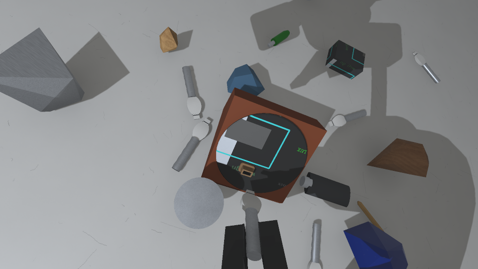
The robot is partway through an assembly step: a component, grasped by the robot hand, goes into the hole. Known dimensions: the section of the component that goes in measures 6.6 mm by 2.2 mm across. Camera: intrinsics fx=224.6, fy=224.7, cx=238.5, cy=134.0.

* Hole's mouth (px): (246, 173)
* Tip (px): (250, 191)
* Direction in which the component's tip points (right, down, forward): [0.01, -0.31, 0.95]
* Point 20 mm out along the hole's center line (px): (248, 187)
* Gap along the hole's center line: 26.2 mm
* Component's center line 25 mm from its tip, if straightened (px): (252, 214)
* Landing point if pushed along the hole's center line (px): (248, 172)
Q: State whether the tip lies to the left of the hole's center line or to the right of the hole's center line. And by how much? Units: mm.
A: Right, 1.3 mm
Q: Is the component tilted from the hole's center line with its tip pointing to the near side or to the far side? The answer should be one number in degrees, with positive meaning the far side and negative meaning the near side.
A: 7
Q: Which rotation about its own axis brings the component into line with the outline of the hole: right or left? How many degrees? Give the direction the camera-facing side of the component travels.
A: Can't tell exactly from this view: probably between 21° left and 18° right. A closer look or another angle would help.
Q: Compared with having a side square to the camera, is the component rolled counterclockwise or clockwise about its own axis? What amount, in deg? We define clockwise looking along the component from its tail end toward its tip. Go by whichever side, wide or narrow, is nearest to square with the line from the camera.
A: Hard to tell from this view: somewhere between 36° clockwise and 4° counterclockwise. A closer look or another angle would help.
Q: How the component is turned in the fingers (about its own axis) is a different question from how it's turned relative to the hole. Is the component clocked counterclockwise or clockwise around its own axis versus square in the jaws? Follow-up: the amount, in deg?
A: Unclear from this view: somewhere between 62° clockwise and 23° clockwise. I'd look again from closer, or from another side.
